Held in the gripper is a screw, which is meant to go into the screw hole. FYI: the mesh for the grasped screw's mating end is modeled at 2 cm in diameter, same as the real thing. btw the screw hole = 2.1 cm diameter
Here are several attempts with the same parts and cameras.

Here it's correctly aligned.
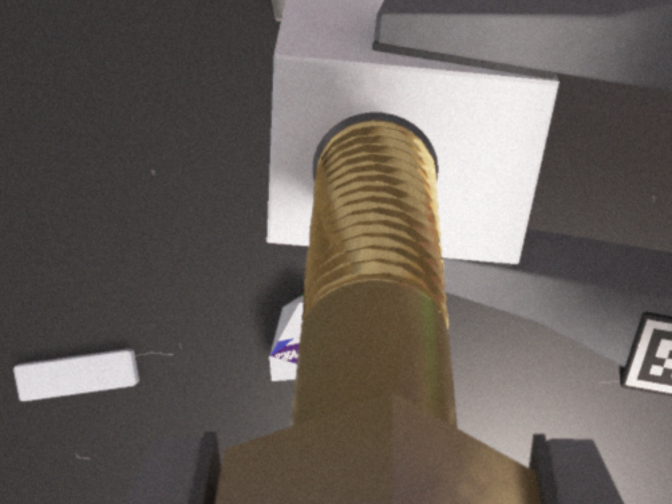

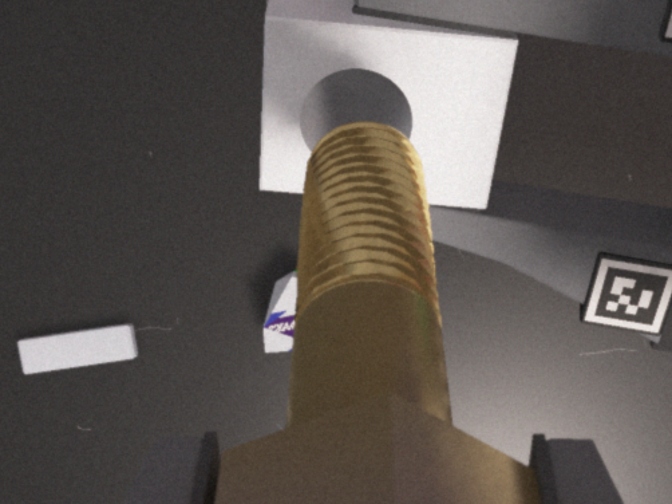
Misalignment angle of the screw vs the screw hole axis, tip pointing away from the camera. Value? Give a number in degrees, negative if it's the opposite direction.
0
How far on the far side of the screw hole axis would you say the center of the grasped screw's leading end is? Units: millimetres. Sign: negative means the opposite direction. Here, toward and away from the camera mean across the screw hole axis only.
-2
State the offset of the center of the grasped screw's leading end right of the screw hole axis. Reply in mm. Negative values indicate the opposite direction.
2

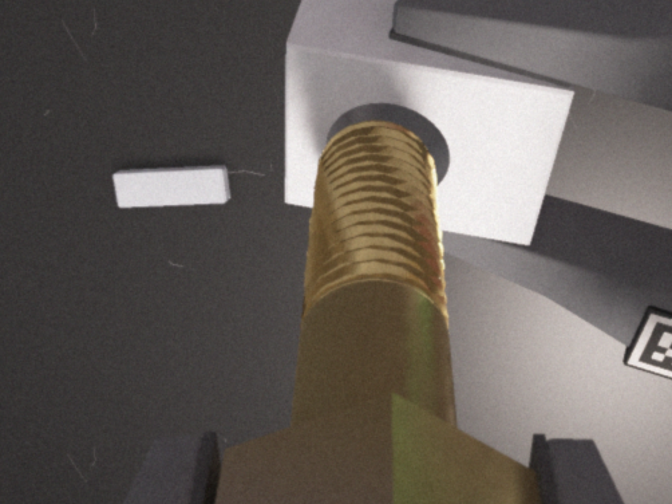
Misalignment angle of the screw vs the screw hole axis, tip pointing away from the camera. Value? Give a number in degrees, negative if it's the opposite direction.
16
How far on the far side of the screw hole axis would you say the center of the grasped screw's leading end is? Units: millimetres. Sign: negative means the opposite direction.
1
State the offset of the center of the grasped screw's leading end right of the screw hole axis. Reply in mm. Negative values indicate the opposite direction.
-1
